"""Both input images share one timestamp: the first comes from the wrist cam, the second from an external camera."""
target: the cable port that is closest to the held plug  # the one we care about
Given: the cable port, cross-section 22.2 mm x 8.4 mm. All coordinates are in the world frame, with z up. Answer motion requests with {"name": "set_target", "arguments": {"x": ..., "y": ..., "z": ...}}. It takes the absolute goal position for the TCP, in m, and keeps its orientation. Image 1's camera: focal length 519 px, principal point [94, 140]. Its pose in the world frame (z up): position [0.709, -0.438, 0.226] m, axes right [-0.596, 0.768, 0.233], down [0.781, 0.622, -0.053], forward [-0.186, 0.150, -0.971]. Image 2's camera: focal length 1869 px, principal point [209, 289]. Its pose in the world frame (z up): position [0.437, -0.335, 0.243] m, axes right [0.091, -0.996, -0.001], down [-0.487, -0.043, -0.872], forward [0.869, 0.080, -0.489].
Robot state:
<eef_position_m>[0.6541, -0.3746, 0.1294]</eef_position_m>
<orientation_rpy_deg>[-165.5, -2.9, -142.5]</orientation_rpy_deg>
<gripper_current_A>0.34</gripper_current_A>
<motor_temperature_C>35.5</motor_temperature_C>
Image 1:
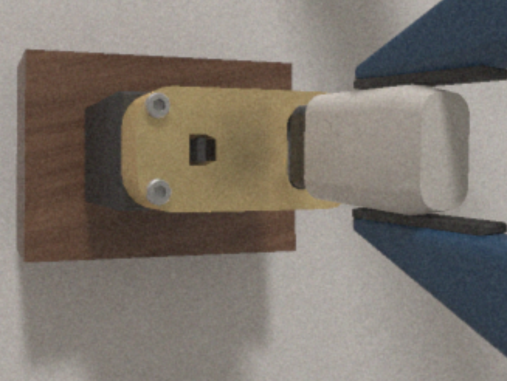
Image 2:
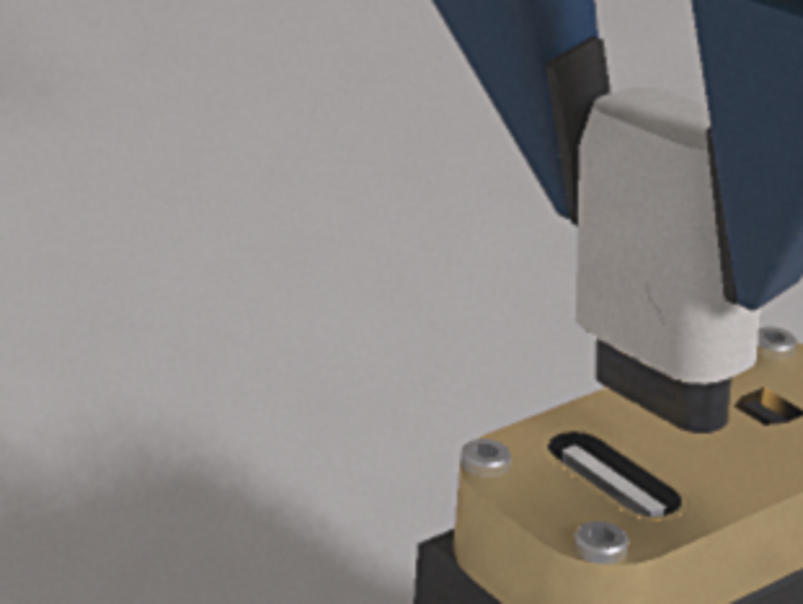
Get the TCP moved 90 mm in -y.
{"name": "set_target", "arguments": {"x": 0.6541, "y": -0.4646, "z": 0.1294}}
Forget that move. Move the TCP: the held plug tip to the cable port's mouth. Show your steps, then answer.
Now at [0.6541, -0.3746, 0.1294]
Move by [-0.0034, 0.0055, -0.0101]
x: 0.6541 - 0.0034 = 0.6507
y: -0.3746 + 0.0055 = -0.3691
z: 0.1294 - 0.0101 = 0.1193
=> {"name": "set_target", "arguments": {"x": 0.6507, "y": -0.3691, "z": 0.1193}}
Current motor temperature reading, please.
35.5 C
